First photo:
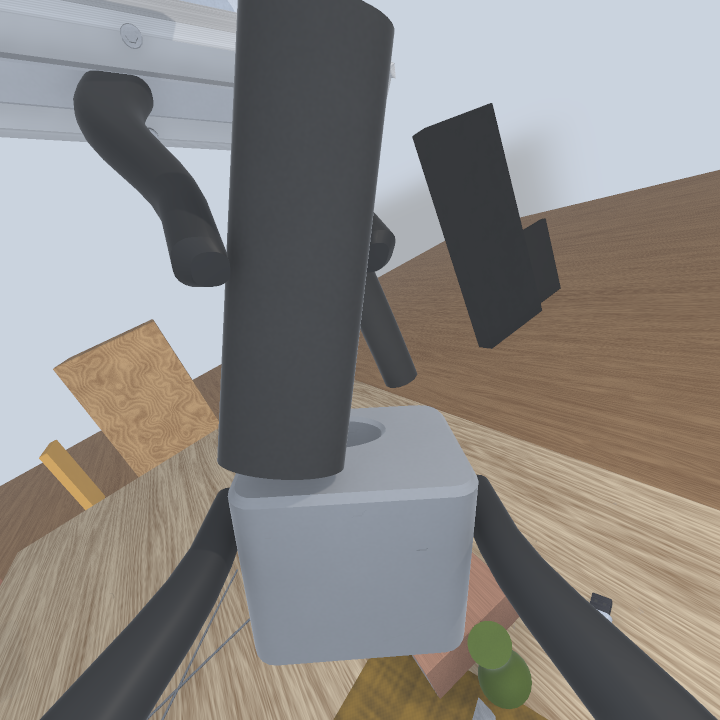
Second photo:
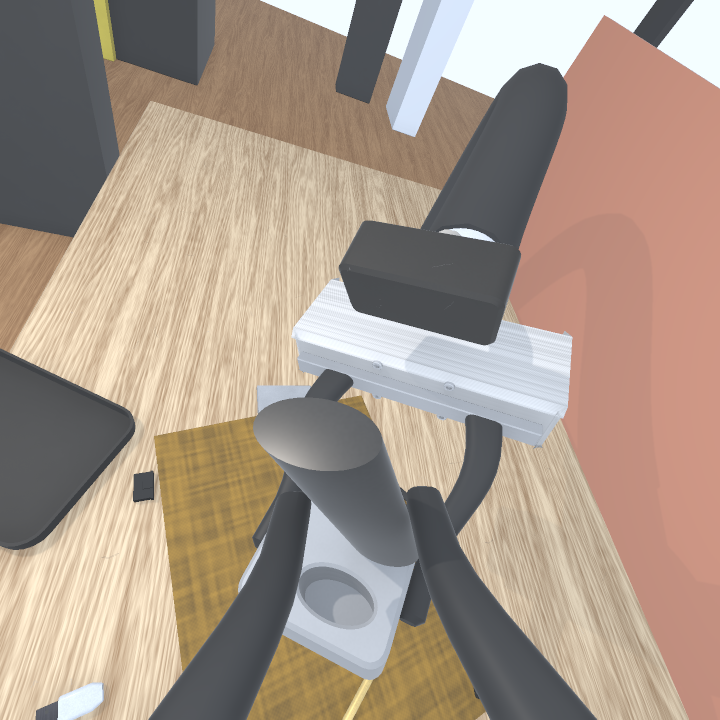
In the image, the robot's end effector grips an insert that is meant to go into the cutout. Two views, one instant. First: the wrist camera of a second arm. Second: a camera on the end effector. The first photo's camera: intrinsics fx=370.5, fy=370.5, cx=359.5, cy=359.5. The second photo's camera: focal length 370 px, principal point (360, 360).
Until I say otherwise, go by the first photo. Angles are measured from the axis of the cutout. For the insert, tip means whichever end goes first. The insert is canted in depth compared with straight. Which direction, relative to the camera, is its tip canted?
Toward the camera
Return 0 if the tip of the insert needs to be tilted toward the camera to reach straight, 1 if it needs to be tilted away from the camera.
1
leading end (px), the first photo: (282, 462)
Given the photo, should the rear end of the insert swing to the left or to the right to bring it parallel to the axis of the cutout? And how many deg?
left, 10°
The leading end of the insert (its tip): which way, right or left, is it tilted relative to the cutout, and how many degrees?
Left, 10°
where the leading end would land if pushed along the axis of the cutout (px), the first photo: (284, 481)
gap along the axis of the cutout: 4.3 mm
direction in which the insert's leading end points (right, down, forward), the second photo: [0.21, 0.62, 0.76]
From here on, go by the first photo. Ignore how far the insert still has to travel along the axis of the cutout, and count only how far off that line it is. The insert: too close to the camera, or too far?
Too close
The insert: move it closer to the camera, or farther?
Farther
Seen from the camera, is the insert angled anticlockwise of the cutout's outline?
Yes
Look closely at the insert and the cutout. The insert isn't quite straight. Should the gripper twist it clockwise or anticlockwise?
clockwise
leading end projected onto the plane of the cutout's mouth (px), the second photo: (383, 546)
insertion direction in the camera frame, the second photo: [0.01, 0.69, 0.72]
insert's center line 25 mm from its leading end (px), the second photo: (368, 517)
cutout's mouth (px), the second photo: (335, 593)
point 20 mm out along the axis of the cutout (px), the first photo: (326, 351)
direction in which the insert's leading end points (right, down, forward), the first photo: [-0.11, 0.98, 0.19]
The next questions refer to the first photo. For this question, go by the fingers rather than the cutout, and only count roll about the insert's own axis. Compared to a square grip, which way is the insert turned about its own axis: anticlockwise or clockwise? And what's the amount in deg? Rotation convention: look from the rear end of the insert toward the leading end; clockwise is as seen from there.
clockwise, 22°
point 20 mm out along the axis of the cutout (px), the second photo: (330, 575)
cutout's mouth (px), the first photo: (331, 431)
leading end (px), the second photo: (383, 541)
